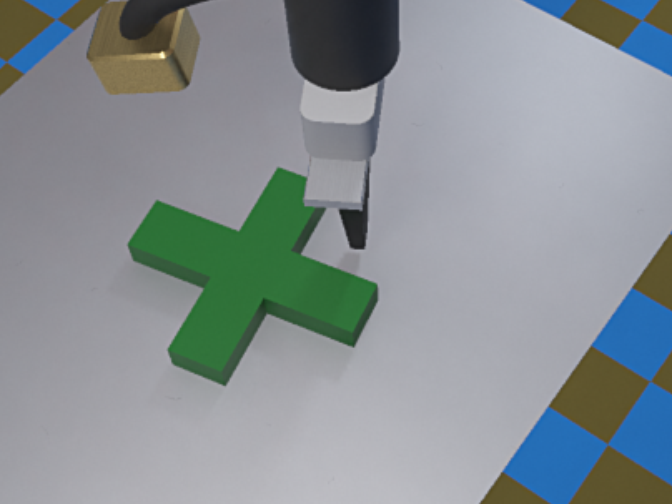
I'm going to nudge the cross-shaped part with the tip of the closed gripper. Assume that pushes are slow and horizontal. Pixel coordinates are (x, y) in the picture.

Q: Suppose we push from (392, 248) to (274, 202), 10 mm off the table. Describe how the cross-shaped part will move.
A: It slides, and turns counterclockwise by about 20° (seen from above).
